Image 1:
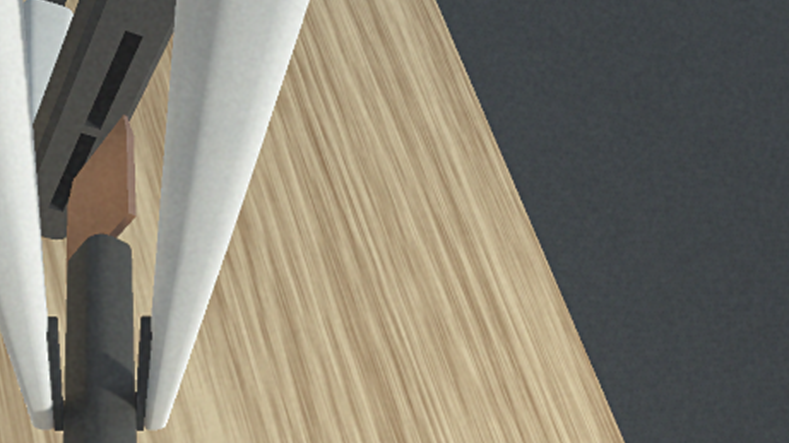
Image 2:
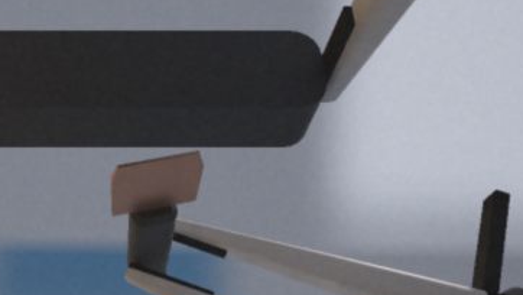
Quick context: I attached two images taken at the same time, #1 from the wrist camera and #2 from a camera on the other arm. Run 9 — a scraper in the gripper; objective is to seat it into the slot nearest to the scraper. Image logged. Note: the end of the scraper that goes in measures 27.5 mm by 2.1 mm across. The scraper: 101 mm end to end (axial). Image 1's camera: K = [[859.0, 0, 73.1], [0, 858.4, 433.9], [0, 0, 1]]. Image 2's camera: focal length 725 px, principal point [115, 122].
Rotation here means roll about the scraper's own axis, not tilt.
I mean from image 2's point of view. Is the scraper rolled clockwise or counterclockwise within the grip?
Counterclockwise

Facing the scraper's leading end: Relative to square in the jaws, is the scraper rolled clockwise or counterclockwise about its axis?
Counterclockwise

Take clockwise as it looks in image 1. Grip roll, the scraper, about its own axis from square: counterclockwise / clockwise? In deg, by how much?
Clockwise, 32 degrees

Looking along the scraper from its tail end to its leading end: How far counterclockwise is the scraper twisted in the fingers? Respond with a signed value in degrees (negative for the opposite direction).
-32
